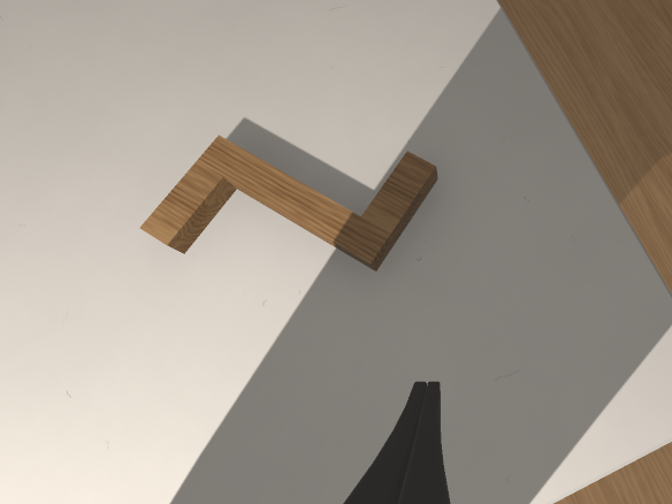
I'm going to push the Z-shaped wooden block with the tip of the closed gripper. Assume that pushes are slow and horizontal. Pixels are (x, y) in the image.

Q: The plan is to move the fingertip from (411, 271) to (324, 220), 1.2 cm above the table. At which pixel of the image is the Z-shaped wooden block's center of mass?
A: (296, 202)

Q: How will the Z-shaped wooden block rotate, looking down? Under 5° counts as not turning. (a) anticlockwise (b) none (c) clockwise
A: b
